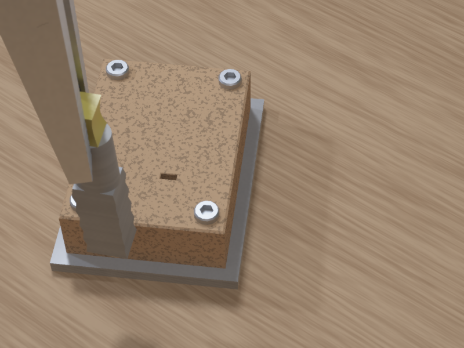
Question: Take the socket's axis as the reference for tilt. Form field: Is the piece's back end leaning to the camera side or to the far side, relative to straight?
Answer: The back end leans 3° to the camera side.
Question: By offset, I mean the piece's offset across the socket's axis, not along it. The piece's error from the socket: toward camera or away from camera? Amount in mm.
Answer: Toward camera, 24.4 mm.
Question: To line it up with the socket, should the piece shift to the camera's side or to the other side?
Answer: the other side
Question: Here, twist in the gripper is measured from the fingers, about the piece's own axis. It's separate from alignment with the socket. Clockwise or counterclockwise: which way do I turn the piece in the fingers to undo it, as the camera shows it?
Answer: counterclockwise
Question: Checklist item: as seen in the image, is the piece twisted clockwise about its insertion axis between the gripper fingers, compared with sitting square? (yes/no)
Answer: Yes
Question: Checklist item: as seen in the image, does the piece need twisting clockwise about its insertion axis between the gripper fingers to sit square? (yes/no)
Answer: No
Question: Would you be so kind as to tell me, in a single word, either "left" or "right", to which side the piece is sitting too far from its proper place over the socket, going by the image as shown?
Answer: left
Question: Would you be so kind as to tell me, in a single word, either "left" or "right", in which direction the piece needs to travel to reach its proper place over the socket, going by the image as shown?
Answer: right
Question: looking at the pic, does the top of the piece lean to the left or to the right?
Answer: left
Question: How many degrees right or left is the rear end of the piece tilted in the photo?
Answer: 2° left.
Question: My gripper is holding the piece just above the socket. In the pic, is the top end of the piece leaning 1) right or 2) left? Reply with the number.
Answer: 2
